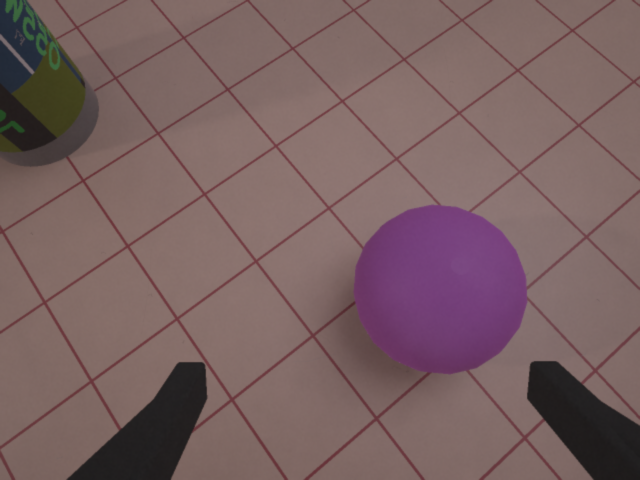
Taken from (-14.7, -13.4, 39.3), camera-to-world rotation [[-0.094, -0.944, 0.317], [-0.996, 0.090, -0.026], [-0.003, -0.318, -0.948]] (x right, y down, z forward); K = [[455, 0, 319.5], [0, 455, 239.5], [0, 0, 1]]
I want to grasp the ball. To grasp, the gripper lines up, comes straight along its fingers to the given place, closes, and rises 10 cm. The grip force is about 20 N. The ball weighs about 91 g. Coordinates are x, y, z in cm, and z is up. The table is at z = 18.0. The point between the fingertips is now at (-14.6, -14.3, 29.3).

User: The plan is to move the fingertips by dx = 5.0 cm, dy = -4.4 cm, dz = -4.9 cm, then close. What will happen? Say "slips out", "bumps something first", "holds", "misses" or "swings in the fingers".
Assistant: slips out

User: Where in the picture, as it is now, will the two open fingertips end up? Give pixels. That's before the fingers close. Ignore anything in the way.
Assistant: (364, 222) and (557, 222)

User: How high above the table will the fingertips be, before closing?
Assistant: 6.4 cm

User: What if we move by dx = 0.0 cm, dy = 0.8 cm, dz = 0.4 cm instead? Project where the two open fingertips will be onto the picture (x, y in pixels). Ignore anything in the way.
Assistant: (161, 384) and (495, 383)

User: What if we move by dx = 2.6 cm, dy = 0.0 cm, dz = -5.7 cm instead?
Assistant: (245, 307) and (438, 307)

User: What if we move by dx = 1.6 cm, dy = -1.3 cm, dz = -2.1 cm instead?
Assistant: (273, 315) and (526, 314)

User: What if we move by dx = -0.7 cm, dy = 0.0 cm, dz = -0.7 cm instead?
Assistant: (215, 413) and (520, 412)

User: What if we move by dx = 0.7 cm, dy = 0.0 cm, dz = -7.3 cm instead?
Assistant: (254, 365) and (437, 365)

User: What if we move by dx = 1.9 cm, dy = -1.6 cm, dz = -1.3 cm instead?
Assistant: (281, 295) and (549, 294)
